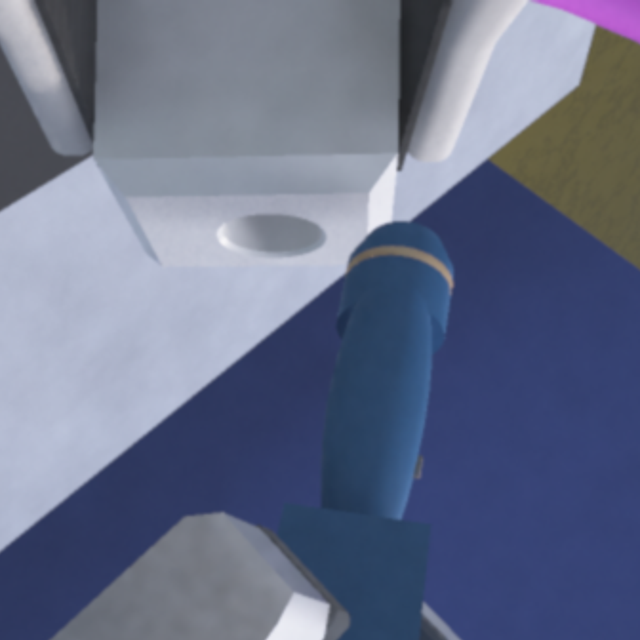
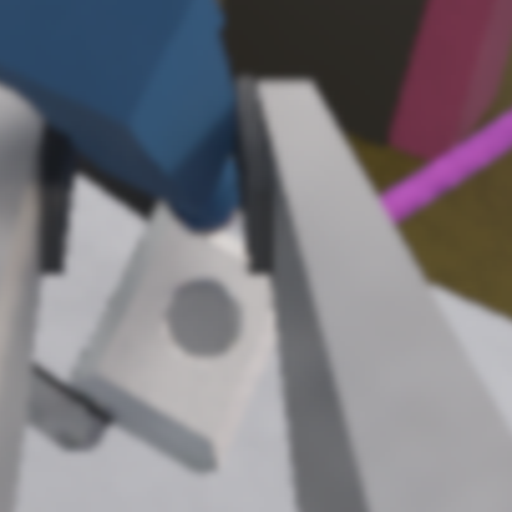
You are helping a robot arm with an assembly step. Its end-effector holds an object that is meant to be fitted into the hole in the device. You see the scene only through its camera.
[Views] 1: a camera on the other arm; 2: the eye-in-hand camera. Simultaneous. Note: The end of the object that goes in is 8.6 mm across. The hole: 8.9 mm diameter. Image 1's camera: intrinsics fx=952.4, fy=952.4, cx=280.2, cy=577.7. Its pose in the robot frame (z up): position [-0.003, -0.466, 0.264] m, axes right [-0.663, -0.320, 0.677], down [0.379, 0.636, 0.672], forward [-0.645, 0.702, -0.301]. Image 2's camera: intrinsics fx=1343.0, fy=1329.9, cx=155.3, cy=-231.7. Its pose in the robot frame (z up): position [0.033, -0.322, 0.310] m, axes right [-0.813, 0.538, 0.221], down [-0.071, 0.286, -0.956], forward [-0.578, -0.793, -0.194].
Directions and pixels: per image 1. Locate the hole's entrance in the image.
x=272, y=237
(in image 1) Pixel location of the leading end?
x=403, y=247
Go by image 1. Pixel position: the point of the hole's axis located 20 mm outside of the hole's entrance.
x=268, y=462
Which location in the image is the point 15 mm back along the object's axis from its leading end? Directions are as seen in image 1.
x=377, y=409
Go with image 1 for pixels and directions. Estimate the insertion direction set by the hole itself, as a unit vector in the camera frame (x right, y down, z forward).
[0.02, -1.00, 0.04]
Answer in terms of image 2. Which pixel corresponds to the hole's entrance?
x=203, y=318
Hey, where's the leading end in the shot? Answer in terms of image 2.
x=208, y=204
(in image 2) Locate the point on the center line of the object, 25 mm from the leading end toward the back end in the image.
x=174, y=152
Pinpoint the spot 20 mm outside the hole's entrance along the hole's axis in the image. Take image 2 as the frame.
x=235, y=291
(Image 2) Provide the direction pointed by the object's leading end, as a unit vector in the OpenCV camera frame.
[0.18, 0.50, 0.85]
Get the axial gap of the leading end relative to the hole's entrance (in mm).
3.2 mm
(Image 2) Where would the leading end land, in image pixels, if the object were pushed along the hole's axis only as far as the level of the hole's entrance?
x=204, y=210
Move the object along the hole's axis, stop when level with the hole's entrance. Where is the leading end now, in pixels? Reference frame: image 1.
x=404, y=208
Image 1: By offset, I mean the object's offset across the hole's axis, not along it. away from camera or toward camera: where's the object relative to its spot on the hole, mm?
toward camera, 5.7 mm
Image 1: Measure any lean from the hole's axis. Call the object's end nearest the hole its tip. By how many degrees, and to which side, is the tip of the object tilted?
8° to the right
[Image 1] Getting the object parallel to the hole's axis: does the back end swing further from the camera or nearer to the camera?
further
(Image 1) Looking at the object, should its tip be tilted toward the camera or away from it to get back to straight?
toward
